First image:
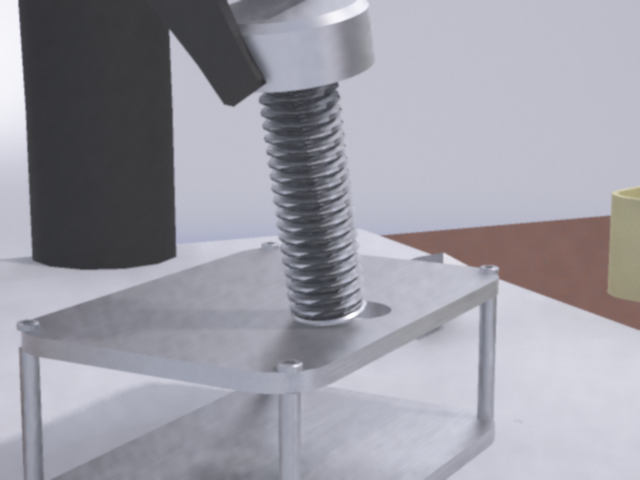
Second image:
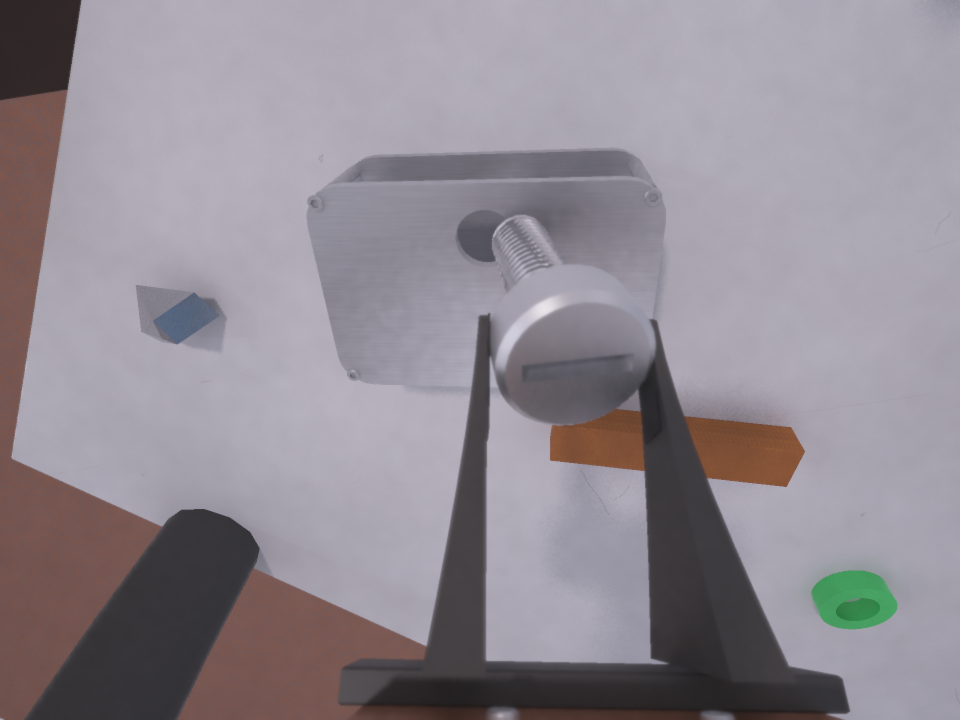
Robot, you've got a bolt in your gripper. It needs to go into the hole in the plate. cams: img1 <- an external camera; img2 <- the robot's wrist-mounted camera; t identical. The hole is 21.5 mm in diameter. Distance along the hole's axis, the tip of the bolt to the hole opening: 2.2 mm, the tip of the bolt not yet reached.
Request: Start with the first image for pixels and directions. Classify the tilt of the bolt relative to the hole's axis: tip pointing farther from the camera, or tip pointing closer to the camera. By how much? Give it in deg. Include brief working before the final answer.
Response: If it were straight, the bolt would be seen about 76° from end-on
It's seen about 66° from end-on
Its tail end leans 76 - 66 = 10° closer to the camera, so its tip points farther from the camera
=> Farther, 10°
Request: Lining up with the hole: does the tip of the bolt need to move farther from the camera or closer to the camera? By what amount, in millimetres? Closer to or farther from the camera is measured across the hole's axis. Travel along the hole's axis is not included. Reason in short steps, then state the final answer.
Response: The first image: tip at (328, 311), hole at (350, 309)
The second image: tip at (518, 241), hole at (485, 239)
Let g be the gap along the axis, d the offset away from the first image's camera, and s the offset to the right in the first image
s ≈ -5.6 mm
In the first image it looks -0.5 mm out along the axis: 0.97 g + 0.24 d = -0.5
In the second image it looks 11.5 mm across the axis (right is positive): -0.69 d - 0.72 s = 11.5
Solving: g = 2.2 mm, d = -10.8 mm
=> Farther, 10.8 mm
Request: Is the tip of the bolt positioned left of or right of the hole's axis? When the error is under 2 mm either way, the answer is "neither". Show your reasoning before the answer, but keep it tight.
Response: Tip at (328, 311), hole at (350, 309)
Gap along the axis ≈ 2.2 mm
Pushed straight in, it lands at (328, 319)
Its miss has a component of 21.8 px left
Scale that way ≈ 3.89 px/mm
Offset = 21.8 / 3.89 = 5.6 mm
=> Left
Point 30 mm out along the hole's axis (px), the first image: (351, 195)
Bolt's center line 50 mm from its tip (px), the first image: (302, 122)
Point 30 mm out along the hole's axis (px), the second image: (475, 273)
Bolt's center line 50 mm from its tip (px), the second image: (550, 308)
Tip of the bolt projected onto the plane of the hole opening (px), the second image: (519, 238)
